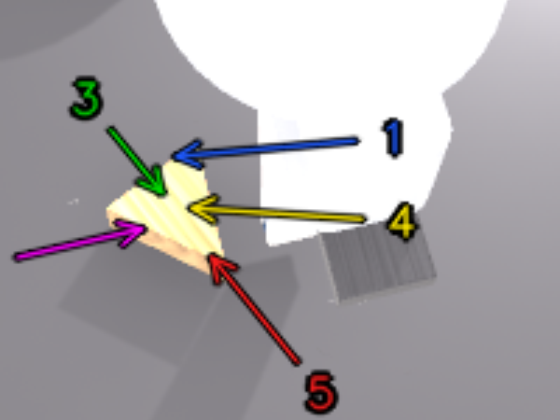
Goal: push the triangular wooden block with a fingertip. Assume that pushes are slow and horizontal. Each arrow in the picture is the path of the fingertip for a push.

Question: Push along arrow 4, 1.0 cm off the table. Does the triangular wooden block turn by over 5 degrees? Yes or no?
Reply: No
